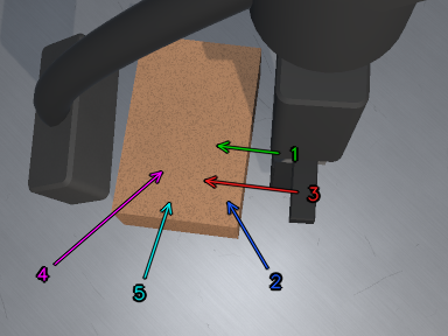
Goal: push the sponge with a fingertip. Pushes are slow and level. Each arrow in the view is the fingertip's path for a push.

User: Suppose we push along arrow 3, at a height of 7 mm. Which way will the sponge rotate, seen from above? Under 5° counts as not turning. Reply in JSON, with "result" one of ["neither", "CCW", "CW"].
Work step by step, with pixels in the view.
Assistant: The push goes from (297, 192) to (206, 180).
In the view, it goes mostly left.
The center of mass is at (191, 138). Projected to the push's height, it's at (192, 143).
The push's line passes below the center of mass.
Pushing left, below the center of mass, turns it clockwise.
Answer: {"result": "CW"}
